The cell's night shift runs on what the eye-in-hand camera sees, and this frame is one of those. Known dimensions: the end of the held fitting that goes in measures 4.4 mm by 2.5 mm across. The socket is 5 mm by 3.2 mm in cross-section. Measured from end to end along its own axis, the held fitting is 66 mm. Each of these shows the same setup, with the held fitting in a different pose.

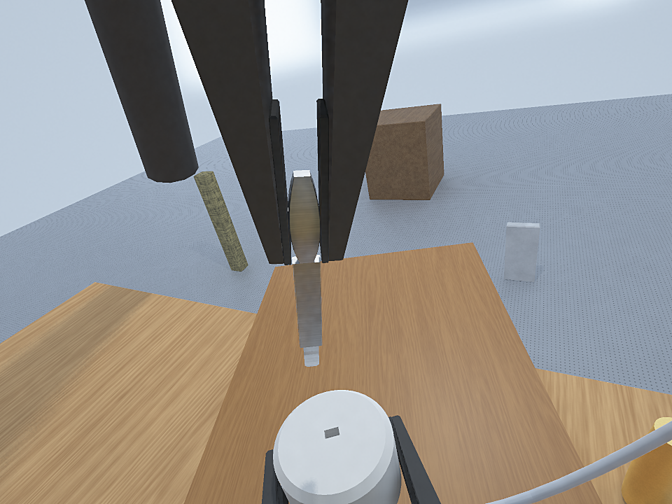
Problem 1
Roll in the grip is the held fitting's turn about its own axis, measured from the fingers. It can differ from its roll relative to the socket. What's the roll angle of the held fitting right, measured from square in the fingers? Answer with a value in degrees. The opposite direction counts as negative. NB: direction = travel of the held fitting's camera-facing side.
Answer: 2
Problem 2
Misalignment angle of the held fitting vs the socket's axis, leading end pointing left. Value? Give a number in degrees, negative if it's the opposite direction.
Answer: 8
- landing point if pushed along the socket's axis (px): (330, 422)

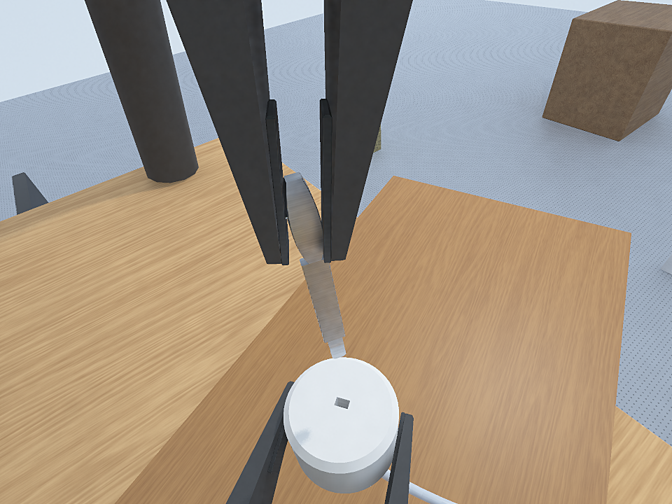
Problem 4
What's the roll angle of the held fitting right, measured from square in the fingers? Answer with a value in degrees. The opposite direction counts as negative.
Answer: 11
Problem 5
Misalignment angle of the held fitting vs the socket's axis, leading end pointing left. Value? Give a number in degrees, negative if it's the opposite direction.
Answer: -3
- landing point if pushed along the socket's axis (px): (344, 393)
